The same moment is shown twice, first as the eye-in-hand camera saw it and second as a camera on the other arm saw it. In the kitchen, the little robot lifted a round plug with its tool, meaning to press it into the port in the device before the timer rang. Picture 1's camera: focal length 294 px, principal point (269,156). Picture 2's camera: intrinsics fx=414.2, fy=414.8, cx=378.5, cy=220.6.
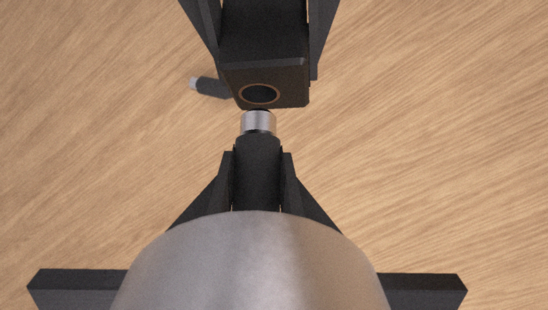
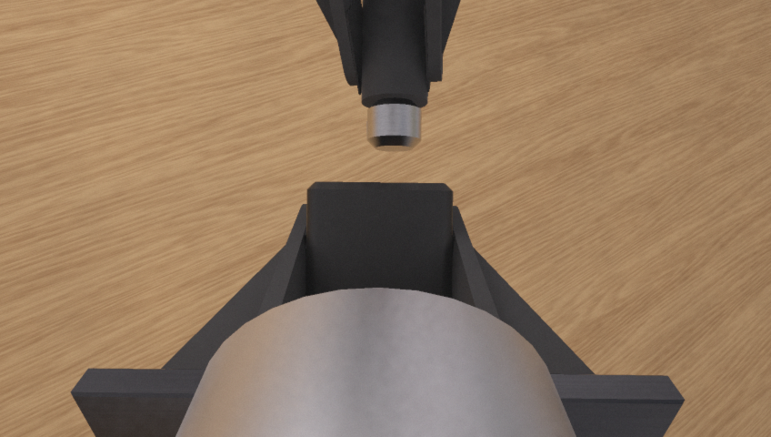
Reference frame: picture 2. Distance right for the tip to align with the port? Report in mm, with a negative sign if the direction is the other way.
0.5
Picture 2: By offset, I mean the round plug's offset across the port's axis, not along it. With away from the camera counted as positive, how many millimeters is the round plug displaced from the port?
-3.4 mm
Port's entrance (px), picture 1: (259,94)
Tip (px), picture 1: (258,113)
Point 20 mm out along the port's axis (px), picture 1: (258,132)
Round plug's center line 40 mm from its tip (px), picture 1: (256,198)
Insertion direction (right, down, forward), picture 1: [0.01, -0.95, 0.30]
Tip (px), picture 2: (393,148)
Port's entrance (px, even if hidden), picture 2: (395,188)
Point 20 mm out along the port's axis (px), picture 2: (395,124)
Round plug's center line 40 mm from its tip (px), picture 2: (395,18)
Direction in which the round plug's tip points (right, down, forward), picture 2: [-0.01, 1.00, 0.01]
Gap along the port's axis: 11.9 mm
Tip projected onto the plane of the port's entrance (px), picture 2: (393,187)
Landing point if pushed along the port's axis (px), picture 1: (259,90)
